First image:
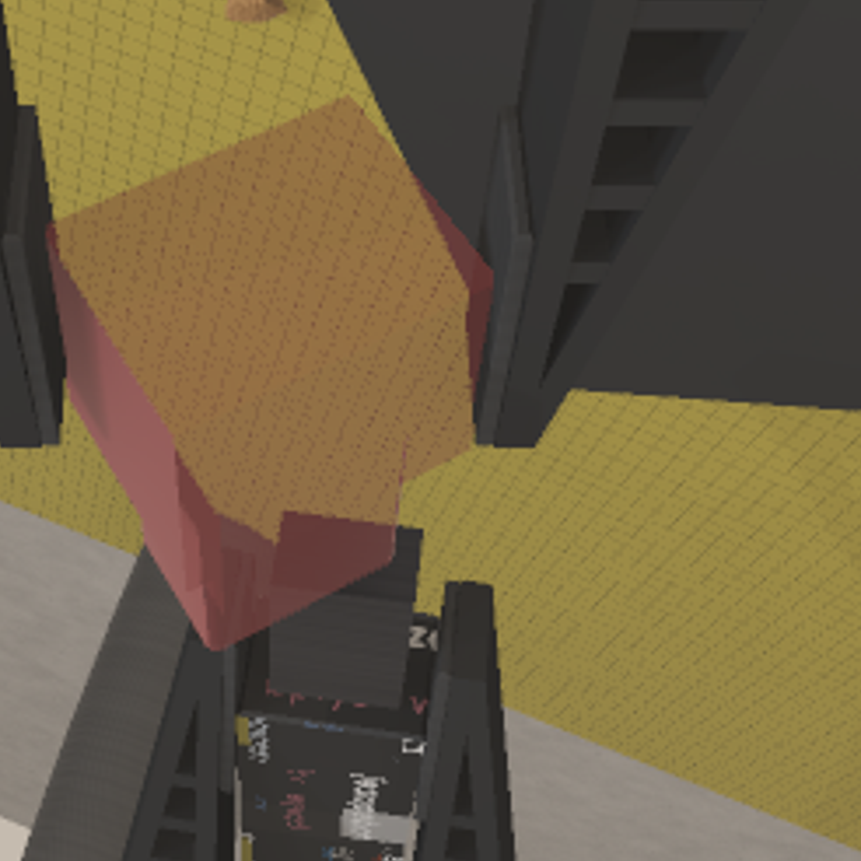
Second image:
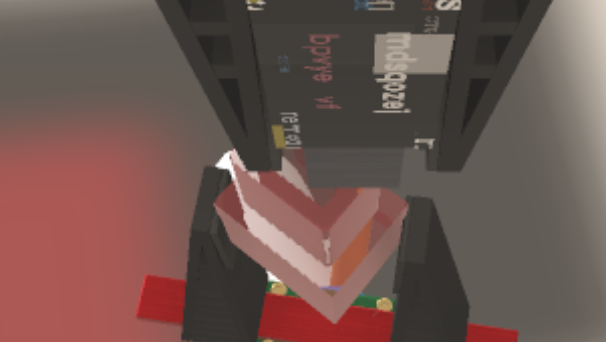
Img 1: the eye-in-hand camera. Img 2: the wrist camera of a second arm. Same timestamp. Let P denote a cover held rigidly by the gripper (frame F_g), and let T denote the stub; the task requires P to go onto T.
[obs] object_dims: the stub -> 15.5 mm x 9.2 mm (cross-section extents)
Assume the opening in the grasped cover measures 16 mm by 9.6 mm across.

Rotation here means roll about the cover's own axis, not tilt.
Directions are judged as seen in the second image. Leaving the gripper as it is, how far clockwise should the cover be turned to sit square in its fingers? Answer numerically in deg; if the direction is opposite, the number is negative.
-30
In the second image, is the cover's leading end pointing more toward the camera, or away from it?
Toward
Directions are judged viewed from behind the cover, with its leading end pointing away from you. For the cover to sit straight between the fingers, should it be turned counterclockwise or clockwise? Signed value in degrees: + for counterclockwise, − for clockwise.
-30
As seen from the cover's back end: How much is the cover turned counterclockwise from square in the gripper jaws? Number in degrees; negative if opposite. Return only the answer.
30
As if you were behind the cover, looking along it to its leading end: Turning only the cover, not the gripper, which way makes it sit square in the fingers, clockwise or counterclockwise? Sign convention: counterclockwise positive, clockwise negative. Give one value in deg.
-30
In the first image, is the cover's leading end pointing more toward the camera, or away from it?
Away
